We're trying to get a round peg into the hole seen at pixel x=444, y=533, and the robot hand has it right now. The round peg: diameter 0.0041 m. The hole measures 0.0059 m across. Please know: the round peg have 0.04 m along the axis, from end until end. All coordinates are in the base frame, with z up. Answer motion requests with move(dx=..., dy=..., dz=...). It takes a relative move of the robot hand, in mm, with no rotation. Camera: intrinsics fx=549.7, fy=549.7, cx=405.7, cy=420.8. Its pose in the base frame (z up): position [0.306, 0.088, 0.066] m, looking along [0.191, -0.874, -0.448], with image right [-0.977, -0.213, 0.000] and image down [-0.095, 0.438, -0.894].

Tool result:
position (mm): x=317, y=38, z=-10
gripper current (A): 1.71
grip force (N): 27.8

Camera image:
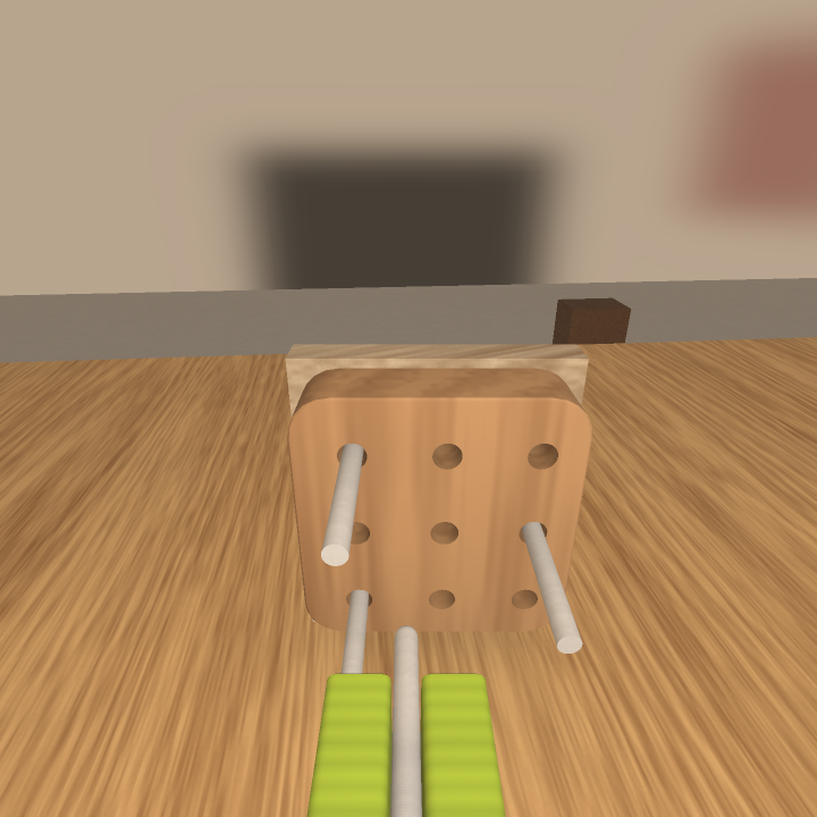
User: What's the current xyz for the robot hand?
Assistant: x=317, y=38, z=-10
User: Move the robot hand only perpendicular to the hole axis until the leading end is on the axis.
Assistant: move(dx=-8, dy=-2, dz=5)
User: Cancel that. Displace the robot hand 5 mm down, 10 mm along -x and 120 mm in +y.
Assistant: move(dx=-10, dy=120, dz=-5)
